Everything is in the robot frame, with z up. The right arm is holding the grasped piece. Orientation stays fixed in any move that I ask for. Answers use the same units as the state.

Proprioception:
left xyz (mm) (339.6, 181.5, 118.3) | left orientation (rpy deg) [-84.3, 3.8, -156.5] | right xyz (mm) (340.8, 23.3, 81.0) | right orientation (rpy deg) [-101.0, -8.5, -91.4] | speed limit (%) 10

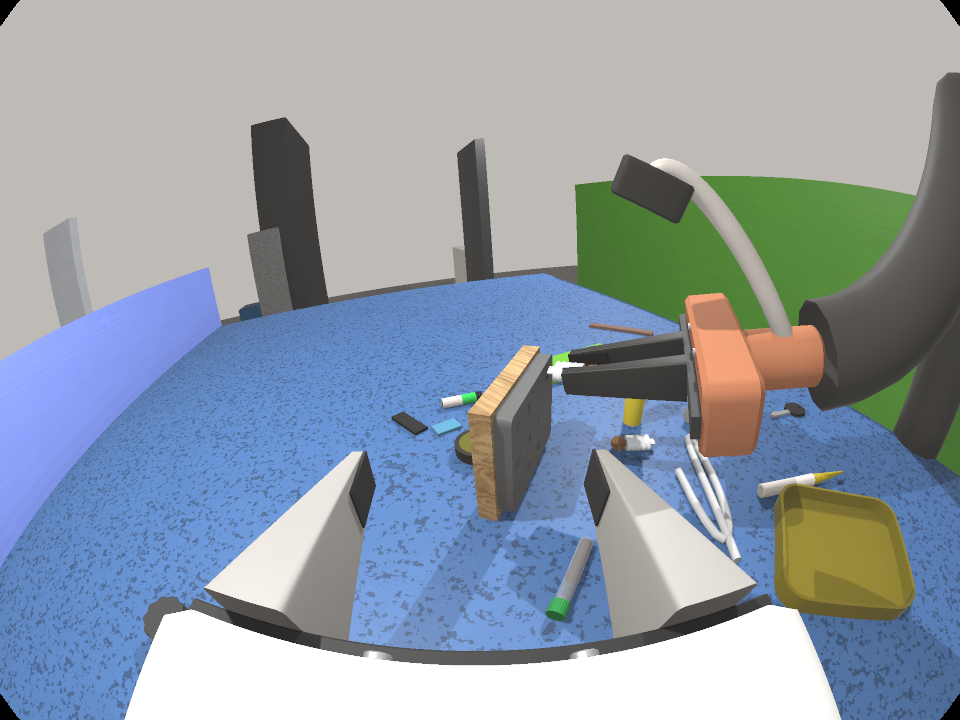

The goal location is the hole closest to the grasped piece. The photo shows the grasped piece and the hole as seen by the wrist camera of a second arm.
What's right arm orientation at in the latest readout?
[-101.0, -8.5, -91.4]
